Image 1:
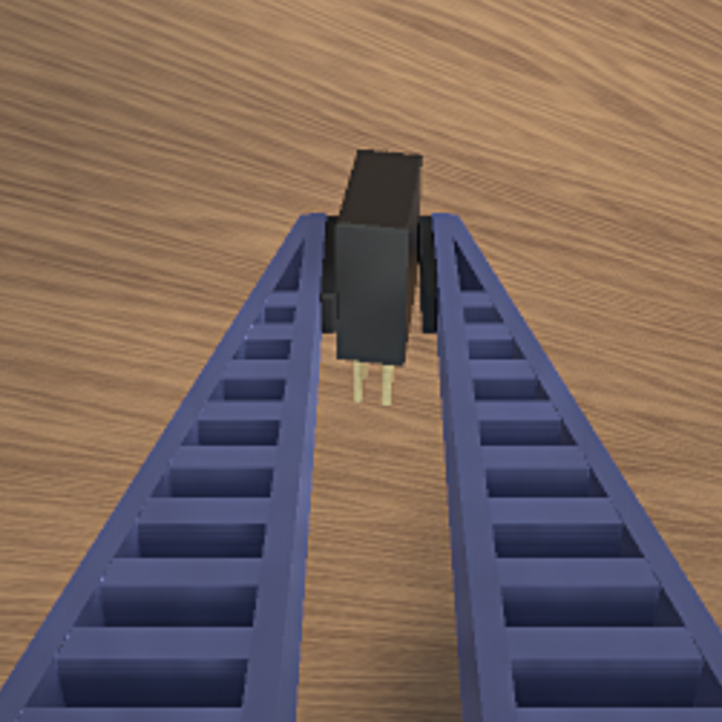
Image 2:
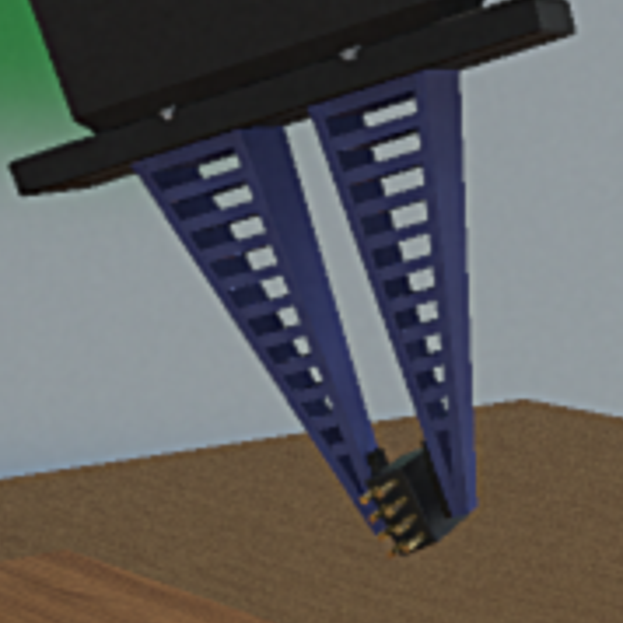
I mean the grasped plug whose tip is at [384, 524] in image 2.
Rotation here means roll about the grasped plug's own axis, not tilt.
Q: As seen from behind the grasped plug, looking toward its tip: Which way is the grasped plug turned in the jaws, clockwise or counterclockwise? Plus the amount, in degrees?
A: 8° clockwise
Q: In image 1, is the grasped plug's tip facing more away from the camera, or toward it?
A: Away
